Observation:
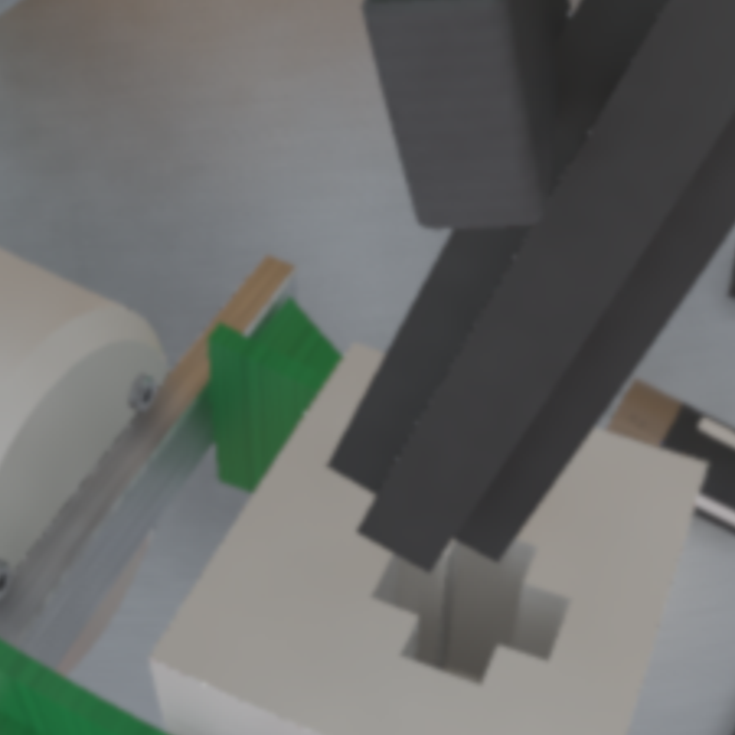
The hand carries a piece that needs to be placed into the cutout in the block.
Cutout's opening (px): (471, 599)
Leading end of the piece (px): (420, 497)
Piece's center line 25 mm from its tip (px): (532, 315)
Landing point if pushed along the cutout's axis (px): (413, 577)
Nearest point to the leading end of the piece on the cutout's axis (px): (483, 521)

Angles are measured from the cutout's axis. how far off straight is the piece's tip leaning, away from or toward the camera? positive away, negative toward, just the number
-4.0°

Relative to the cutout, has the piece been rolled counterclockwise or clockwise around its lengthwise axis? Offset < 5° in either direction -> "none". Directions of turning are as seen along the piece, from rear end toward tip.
none

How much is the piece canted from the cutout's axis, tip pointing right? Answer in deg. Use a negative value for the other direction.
-17.2

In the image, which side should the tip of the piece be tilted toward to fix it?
Right

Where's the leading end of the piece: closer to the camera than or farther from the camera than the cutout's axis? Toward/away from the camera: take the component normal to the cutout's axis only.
Farther

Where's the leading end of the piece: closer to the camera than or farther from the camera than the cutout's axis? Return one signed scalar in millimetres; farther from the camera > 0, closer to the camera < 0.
1.7
